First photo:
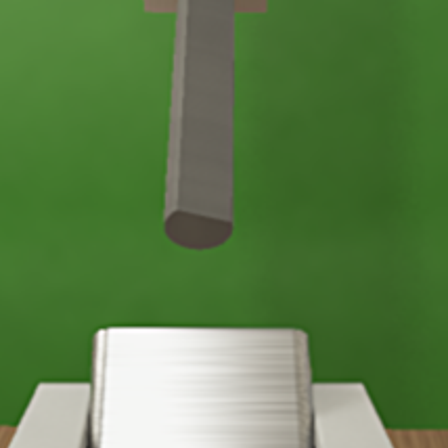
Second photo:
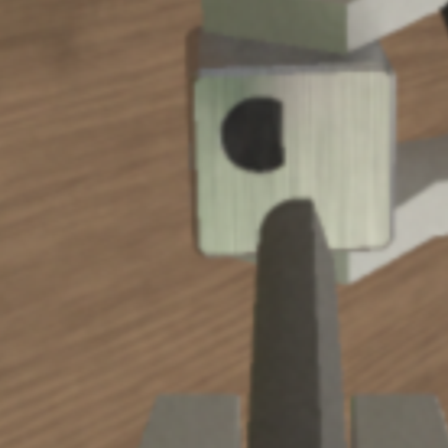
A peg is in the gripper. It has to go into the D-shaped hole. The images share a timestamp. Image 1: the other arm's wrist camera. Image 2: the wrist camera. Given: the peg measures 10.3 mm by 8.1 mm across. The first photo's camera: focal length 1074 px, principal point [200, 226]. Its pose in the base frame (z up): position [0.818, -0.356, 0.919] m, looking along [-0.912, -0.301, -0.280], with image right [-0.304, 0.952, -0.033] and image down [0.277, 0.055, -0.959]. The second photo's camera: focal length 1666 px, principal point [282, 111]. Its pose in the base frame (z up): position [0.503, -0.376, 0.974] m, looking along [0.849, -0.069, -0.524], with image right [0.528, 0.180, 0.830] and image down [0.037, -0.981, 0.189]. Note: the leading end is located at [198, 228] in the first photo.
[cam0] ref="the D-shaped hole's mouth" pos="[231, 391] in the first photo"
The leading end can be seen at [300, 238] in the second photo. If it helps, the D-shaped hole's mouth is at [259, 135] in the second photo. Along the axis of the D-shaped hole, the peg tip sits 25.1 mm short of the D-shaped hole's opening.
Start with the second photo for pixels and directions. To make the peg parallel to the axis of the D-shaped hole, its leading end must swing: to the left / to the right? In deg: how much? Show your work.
Leading end at [300, 238]
50 mm back along its center line: [303, 435]
If it were straight, that would be at [345, 446]
The difference has a component of 39.2 px to the left
At about 11.01 px/mm, that's 39.2 / 11.01 = 3.6 mm
Its tail end leans asin(3.6 / 50) = 4° that way, so its leading end points to the right
Answer: 4° left
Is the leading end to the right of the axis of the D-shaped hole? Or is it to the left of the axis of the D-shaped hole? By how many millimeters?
2.5 mm right
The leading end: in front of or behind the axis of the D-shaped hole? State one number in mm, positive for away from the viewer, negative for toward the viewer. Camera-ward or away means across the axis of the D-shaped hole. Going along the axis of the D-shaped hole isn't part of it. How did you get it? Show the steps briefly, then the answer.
The second photo: leading end at [300, 238], D-shaped hole at [259, 135]
The first photo: leading end at [198, 228], D-shaped hole at [231, 391]
Let g be the gap along the axis, d the offset away from the second photo's camera, and s the offset to the right in the second photo
s ≈ 2.5 mm
In the second photo it looks 12.9 mm out along the axis: 0.32 g + 0.95 d - 0.02 s = 12.9
In the first photo it looks 24.0 mm out along the axis: 0.89 g + 0.09 d + 0.44 s = 24.0
Solving: g = 25.2 mm, d = 5.1 mm
Answer: 5.1
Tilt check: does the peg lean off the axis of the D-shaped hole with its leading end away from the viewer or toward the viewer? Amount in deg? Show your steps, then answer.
If it were straight, the peg would be seen about 23° from end-on
It's seen about 21° from end-on
Its tail end leans 23 - 21 = 2° toward the viewer, so its leading end points away from the viewer
Answer: 2° away
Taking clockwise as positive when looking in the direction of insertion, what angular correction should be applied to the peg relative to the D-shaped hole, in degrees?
17°
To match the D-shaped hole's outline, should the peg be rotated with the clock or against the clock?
with
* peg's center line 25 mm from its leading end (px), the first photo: [202, 110]
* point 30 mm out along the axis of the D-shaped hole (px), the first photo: [228, 214]
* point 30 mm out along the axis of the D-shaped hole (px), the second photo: [275, 218]
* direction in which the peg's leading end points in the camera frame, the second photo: [0.01, -0.28, 0.96]
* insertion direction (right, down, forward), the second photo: [-0.07, -0.30, 0.95]
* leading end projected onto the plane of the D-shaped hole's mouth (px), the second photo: [285, 166]
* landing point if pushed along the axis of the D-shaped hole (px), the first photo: [198, 380]
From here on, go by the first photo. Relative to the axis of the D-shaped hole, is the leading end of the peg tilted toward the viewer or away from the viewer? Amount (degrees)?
4° toward
